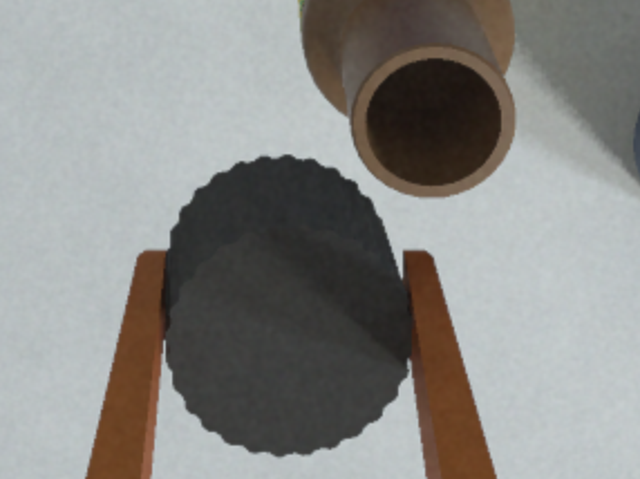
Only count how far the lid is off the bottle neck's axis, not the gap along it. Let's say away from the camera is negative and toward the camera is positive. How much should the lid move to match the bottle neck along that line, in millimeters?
+9.6 mm
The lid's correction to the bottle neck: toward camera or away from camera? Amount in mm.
Toward camera, 9.6 mm.
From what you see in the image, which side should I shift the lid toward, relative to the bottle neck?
The right
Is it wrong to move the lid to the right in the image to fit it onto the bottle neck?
No
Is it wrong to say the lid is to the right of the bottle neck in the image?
Yes
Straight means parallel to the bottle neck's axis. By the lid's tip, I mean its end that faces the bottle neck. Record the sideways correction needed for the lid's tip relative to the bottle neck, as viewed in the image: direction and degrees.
Right, 4°
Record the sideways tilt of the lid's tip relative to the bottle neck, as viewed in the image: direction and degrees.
Left, 4°
